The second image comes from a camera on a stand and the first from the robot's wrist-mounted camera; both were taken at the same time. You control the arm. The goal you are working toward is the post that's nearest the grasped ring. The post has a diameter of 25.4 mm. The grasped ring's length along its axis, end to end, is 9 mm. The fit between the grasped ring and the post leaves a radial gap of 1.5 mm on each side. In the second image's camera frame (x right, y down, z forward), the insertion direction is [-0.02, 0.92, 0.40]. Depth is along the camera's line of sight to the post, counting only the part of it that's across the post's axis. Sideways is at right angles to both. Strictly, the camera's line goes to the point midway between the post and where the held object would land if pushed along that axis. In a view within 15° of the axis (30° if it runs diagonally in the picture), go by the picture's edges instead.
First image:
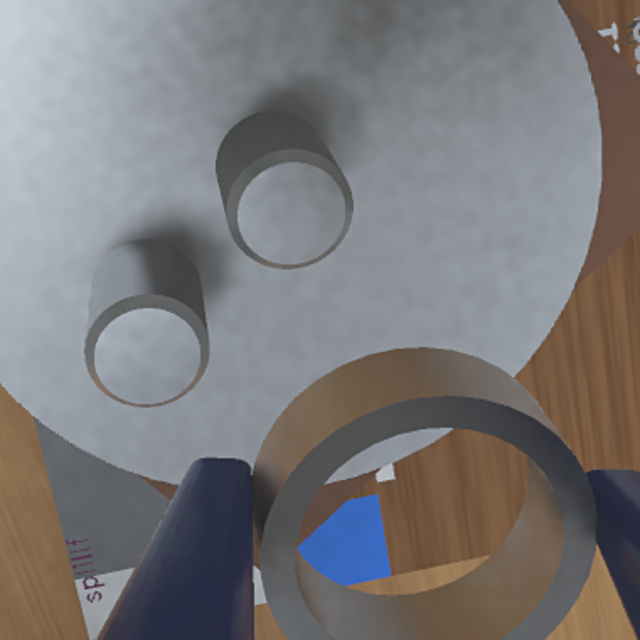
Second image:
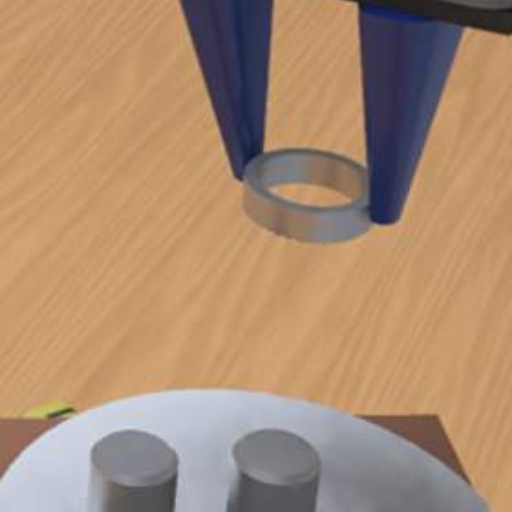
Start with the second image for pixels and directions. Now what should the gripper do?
It's lined up and straight, so push it straight on.
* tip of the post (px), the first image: (291, 214)
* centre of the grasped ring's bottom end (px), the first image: (405, 488)
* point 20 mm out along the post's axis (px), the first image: (310, 260)
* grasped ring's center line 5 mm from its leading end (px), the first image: (418, 519)
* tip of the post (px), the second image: (277, 451)
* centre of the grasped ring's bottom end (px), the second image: (308, 209)
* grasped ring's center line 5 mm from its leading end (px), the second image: (310, 193)
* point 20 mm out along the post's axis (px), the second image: (284, 393)
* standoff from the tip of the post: 79.5 mm
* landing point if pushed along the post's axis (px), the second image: (279, 450)
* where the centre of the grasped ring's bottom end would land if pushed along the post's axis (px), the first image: (291, 209)
